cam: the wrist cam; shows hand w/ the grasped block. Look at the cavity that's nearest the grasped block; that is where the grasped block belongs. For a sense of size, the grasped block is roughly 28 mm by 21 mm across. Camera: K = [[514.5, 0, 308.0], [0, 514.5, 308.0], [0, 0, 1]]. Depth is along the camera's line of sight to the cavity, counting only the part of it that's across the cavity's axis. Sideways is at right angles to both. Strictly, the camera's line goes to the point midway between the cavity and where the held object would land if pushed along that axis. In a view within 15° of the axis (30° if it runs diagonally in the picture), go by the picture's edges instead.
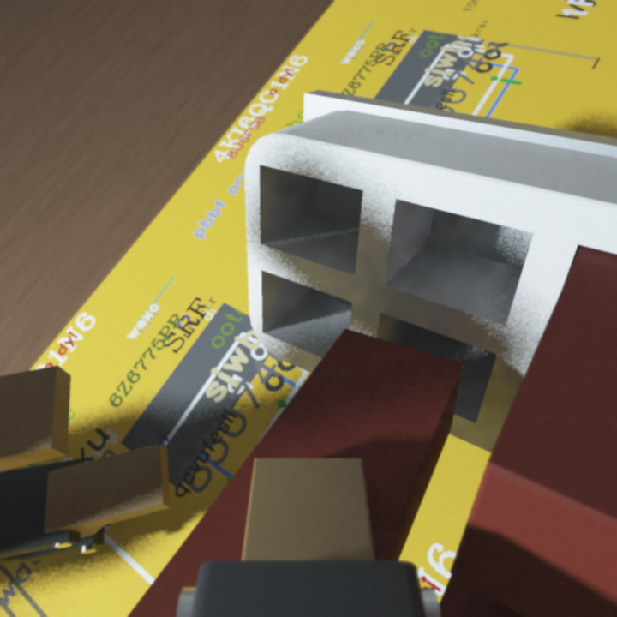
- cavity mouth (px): [428, 367]
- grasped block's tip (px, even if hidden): [399, 377]
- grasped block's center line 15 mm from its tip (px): [375, 420]
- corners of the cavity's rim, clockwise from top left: [380, 312], [497, 354], [476, 423], [371, 379]
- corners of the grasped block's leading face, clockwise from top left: [348, 329], [461, 362], [449, 424], [347, 389]
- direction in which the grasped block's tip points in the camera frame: [0.47, -0.53, 0.70]
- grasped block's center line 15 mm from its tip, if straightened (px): [371, 415]
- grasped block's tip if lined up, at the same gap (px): [414, 387]
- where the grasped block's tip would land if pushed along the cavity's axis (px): [413, 358]

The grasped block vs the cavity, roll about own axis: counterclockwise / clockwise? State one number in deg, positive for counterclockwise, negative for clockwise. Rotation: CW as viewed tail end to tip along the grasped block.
2

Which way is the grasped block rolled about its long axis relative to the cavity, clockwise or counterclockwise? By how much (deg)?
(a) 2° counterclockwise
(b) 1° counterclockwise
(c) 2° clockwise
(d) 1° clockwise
a

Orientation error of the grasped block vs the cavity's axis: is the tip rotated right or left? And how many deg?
5° left

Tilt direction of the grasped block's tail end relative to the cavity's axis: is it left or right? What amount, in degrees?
5° right

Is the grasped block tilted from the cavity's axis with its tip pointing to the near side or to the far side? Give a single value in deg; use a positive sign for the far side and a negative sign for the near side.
-2

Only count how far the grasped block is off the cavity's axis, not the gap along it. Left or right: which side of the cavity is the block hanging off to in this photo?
left

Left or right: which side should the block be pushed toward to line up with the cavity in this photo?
right

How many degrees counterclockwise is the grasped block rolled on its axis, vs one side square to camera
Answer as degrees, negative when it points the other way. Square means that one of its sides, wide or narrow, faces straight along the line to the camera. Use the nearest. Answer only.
17
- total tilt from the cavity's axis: 6°
